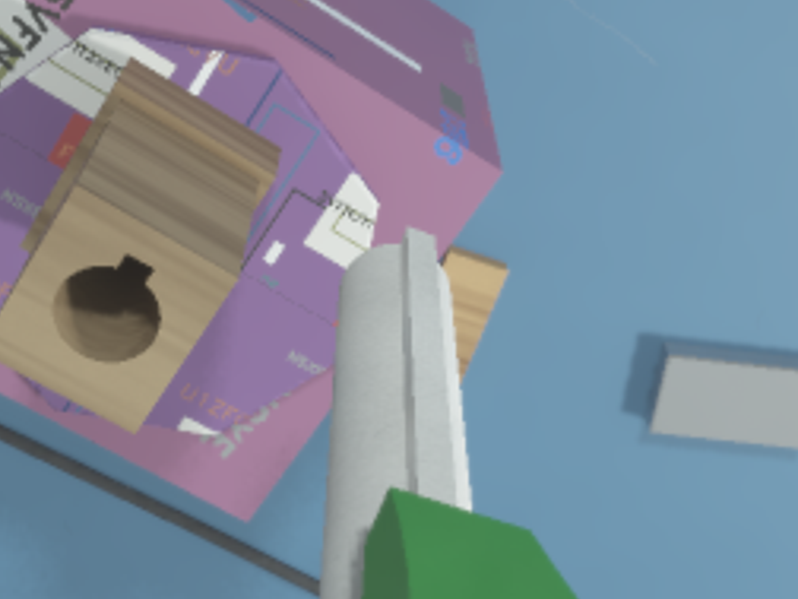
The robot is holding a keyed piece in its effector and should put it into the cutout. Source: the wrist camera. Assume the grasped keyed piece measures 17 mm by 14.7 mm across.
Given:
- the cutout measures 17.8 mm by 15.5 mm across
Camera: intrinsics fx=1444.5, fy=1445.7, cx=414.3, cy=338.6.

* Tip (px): (394, 295)
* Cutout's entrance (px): (106, 315)
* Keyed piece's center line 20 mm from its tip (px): (395, 367)
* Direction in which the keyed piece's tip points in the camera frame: [-0.02, -0.45, 0.89]
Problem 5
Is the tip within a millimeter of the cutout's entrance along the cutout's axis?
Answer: No
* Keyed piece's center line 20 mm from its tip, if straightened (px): (395, 367)
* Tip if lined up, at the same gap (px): (87, 365)
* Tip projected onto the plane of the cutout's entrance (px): (393, 248)
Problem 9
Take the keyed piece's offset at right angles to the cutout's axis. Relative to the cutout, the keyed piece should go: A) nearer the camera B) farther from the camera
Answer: B
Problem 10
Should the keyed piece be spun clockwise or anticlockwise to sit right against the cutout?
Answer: clockwise
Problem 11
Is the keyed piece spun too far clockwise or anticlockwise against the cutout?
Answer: anticlockwise
